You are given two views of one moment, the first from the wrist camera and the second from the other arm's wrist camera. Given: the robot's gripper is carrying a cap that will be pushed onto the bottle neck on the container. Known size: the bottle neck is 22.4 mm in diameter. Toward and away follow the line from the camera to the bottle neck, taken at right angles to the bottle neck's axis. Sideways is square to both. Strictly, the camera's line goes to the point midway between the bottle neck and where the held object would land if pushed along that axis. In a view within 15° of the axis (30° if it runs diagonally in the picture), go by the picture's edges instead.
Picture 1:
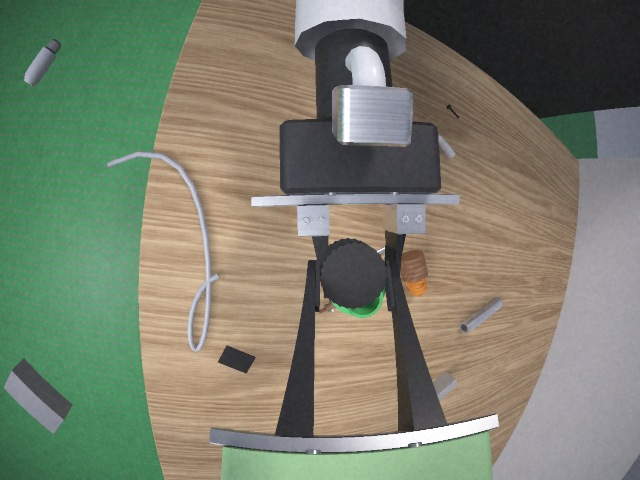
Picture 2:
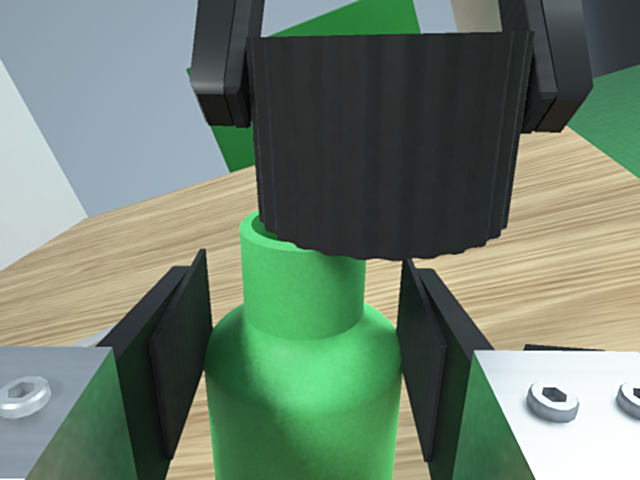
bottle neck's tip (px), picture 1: [363, 300]
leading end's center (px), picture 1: [347, 267]
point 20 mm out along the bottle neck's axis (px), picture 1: [370, 312]
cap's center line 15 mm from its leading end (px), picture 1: [352, 274]
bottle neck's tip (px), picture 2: [304, 222]
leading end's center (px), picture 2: [379, 209]
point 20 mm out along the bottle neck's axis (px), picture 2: [303, 104]
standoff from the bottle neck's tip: 10.1 mm
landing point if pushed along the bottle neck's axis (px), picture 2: [375, 280]
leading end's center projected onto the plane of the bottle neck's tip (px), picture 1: [345, 263]
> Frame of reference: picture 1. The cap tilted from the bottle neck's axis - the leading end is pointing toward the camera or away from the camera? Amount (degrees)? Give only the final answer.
1° toward
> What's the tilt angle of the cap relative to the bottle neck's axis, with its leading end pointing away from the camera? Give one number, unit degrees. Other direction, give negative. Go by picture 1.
-1
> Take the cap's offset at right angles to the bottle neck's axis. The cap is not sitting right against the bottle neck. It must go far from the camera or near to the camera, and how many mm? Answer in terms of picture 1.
Far from the camera, by 23.6 mm.
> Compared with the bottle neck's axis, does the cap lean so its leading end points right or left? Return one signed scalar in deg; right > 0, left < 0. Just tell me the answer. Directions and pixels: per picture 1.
-1
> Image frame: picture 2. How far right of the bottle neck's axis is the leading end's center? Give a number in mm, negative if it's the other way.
+11.0
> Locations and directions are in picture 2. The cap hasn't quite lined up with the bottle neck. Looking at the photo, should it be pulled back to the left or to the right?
It should be pulled back to the left.
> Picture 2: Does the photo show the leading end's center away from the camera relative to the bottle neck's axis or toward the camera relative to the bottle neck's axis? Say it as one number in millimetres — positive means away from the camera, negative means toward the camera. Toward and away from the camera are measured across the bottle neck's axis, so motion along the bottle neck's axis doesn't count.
-20.9
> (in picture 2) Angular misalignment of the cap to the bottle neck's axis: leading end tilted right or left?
right
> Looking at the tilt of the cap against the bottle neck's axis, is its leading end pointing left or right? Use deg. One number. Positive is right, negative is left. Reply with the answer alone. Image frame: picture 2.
+2
